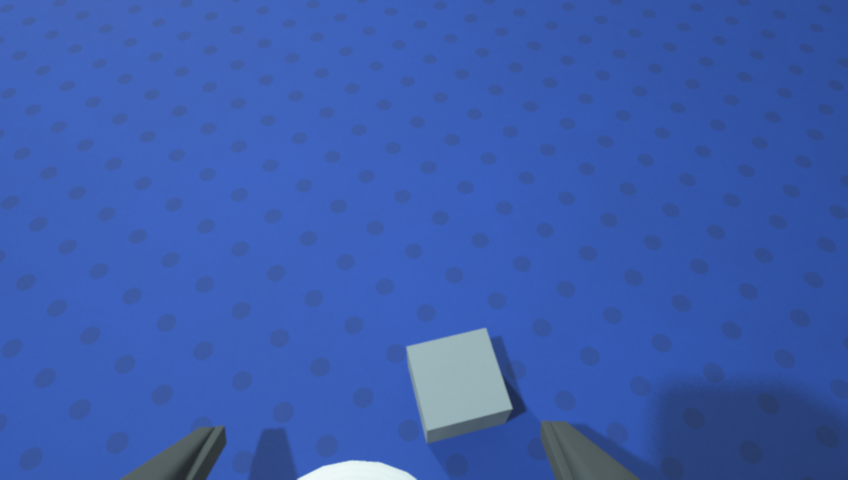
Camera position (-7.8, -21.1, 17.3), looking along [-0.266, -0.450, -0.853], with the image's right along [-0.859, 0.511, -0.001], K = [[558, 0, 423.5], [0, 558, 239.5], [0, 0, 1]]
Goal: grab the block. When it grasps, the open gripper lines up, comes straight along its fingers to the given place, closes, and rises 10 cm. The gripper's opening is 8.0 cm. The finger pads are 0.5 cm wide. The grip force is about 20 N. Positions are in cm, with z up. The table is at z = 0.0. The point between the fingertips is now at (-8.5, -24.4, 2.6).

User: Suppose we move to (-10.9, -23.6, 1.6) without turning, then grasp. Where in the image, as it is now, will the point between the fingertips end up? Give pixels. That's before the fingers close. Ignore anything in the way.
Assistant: (476, 421)

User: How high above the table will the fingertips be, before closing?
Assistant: 1.6 cm

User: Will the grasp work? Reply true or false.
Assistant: false

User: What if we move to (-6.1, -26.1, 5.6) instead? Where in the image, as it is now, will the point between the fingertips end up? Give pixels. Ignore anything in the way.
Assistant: (236, 387)

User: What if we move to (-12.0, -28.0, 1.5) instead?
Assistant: (427, 280)
